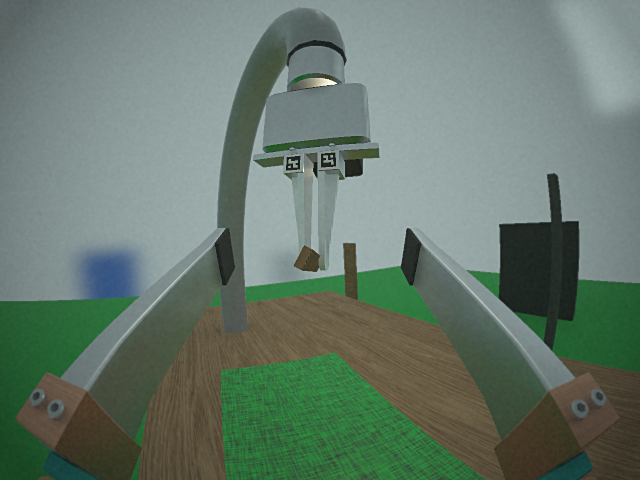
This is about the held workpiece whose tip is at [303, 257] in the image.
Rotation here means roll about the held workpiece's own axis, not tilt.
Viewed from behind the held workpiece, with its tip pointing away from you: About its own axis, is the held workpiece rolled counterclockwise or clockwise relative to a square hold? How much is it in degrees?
26.2° counterclockwise

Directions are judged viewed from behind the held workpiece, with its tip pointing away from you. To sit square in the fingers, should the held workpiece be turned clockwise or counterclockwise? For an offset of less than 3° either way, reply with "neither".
clockwise
